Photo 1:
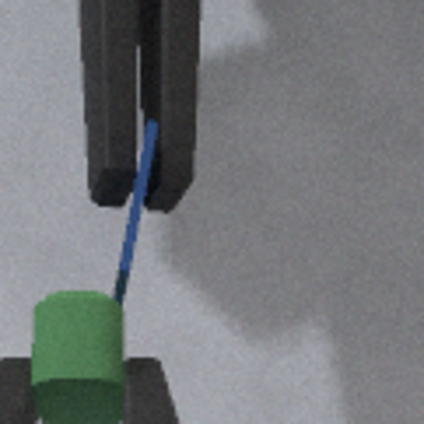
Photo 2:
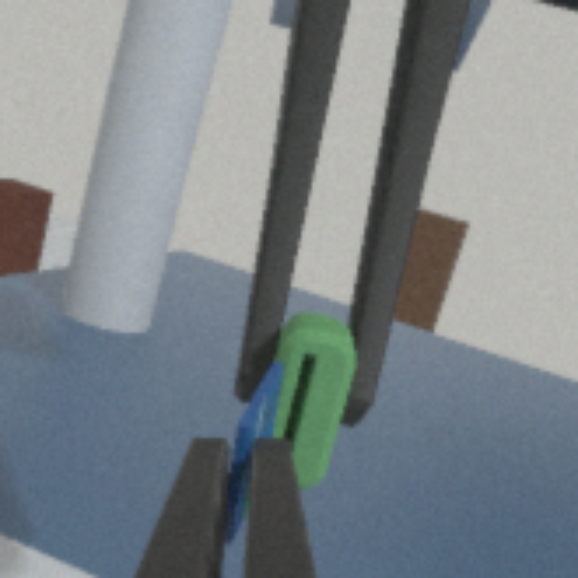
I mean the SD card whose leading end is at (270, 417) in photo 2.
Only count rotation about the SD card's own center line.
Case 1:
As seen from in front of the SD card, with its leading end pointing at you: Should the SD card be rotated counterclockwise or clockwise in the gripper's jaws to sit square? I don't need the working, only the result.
Clockwise

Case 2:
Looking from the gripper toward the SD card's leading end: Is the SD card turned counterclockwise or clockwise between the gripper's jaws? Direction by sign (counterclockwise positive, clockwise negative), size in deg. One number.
-7.9

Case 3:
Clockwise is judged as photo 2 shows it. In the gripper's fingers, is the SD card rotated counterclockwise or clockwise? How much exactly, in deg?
Clockwise, 7.9°
